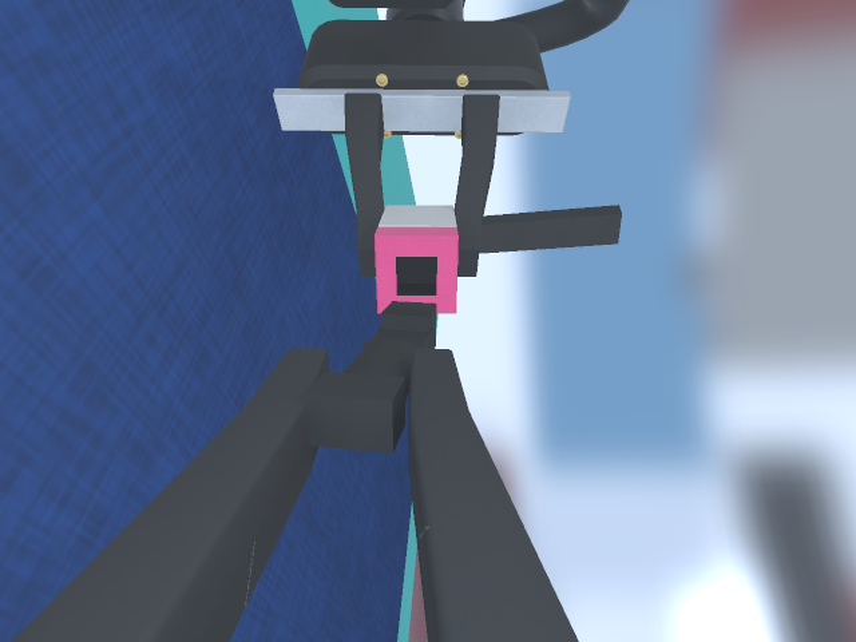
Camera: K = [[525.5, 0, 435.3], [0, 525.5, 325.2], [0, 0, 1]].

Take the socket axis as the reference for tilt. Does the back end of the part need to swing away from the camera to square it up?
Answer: Yes
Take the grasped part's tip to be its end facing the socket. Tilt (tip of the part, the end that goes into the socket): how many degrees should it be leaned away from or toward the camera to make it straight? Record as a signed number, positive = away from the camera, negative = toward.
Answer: -7°
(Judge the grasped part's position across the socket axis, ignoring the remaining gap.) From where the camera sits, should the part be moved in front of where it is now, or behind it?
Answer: in front
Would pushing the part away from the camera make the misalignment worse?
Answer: Yes
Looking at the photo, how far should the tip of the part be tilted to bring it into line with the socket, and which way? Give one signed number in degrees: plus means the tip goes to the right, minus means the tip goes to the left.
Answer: -9°
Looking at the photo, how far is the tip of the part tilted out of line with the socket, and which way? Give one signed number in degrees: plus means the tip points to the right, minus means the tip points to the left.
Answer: 9°
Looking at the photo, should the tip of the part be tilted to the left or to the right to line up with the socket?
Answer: To the left.
